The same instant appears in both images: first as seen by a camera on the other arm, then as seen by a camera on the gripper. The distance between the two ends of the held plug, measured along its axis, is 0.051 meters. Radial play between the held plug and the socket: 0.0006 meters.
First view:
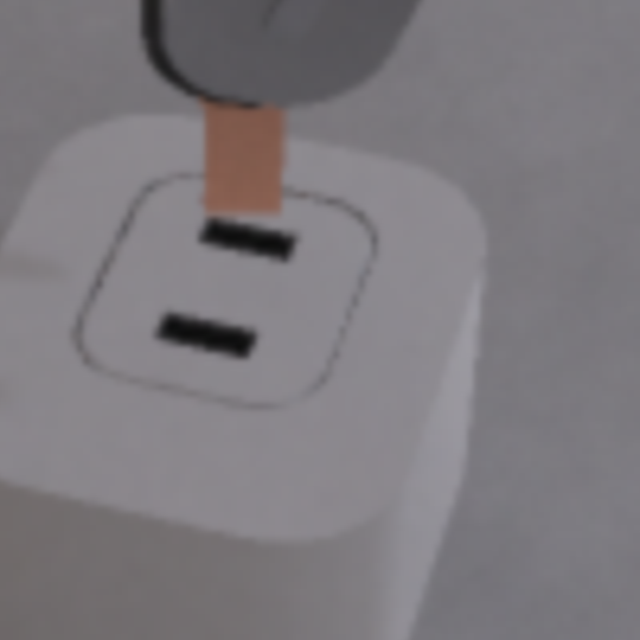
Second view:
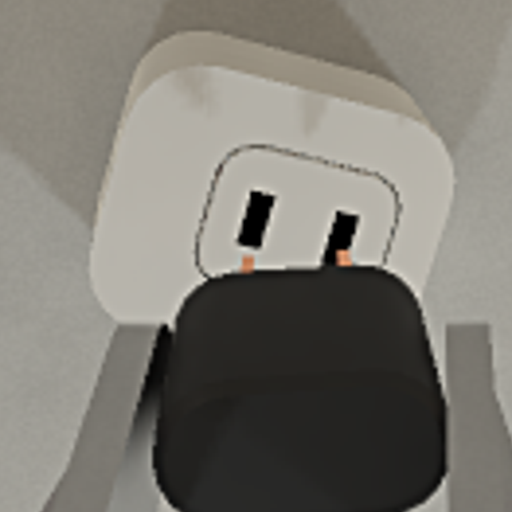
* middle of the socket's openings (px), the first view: (227, 286)
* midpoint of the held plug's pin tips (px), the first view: (238, 156)
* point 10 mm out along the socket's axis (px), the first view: (229, 199)
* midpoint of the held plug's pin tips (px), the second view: (296, 274)
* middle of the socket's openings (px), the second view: (298, 230)
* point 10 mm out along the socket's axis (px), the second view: (304, 253)
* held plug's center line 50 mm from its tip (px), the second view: (304, 451)
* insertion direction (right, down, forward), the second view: [-0.17, -0.21, 0.96]
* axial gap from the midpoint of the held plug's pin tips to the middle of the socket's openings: 16.3 mm
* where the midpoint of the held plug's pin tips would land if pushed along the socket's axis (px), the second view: (287, 234)
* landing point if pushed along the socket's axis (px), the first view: (234, 299)

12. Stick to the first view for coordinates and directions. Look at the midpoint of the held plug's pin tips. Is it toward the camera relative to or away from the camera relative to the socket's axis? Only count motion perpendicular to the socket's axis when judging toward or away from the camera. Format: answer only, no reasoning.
toward

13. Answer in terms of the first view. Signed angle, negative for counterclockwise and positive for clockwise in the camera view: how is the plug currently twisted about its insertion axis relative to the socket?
-19°

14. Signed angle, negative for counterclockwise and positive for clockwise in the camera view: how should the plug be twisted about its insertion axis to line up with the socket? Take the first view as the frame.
19°
